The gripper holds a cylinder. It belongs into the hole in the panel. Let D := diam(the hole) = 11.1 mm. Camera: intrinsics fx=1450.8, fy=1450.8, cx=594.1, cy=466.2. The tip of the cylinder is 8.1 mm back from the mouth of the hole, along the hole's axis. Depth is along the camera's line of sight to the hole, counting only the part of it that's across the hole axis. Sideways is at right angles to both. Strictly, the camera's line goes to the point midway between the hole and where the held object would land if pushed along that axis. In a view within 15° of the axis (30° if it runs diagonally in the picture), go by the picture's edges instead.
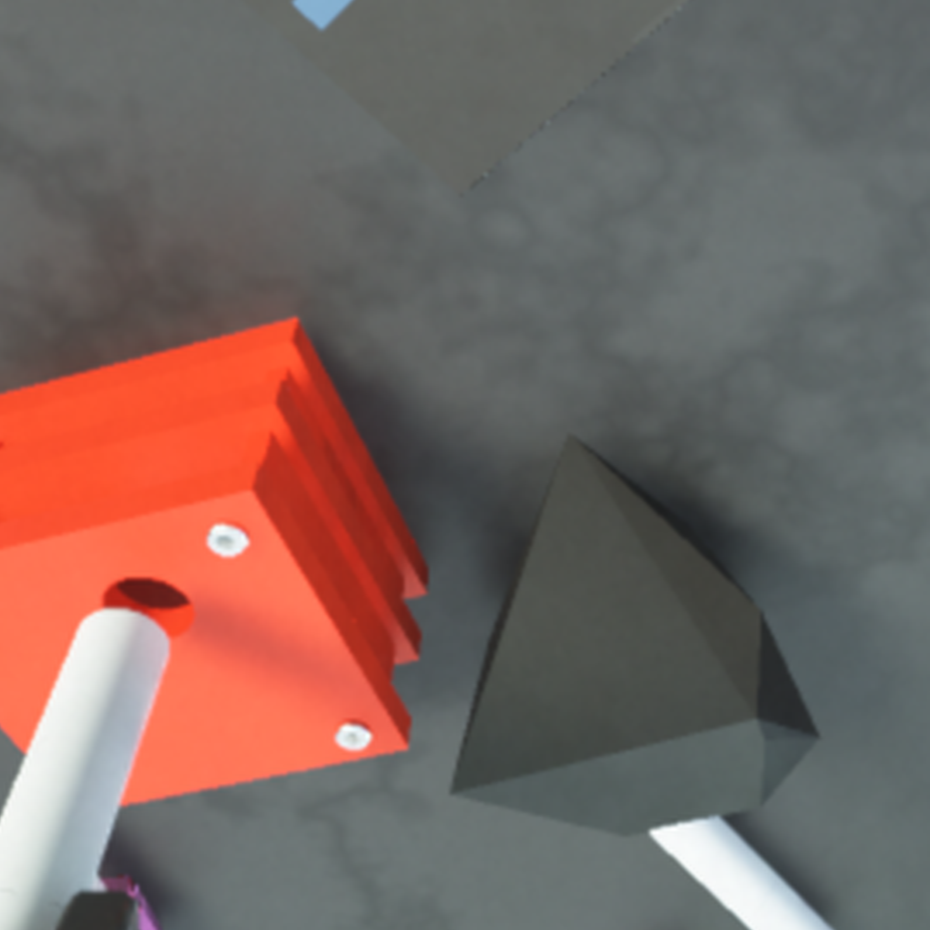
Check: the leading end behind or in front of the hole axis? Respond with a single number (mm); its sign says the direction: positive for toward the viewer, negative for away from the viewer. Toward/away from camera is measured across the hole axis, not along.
3.4

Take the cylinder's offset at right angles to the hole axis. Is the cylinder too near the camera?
Yes

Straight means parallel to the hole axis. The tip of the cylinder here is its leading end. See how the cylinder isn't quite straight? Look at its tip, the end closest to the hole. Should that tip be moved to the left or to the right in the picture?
Left

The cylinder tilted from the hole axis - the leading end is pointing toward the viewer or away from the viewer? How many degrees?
3.7 degrees away

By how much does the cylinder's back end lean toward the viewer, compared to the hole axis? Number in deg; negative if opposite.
3.7
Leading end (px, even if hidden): (126, 638)
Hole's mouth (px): (148, 608)
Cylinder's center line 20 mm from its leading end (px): (77, 770)
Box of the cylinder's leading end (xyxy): [87, 610, 164, 665]
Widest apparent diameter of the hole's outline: 95 px
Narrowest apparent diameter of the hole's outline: 61 px
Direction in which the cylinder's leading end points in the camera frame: [0.00, -0.60, 0.80]
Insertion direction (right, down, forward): [0.00, -0.65, 0.76]
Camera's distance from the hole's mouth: 18.5 cm
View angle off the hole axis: 48.6 degrees
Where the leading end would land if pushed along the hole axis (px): (142, 587)
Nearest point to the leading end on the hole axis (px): (132, 659)
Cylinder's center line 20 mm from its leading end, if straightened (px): (79, 778)
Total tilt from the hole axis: 4.0 degrees
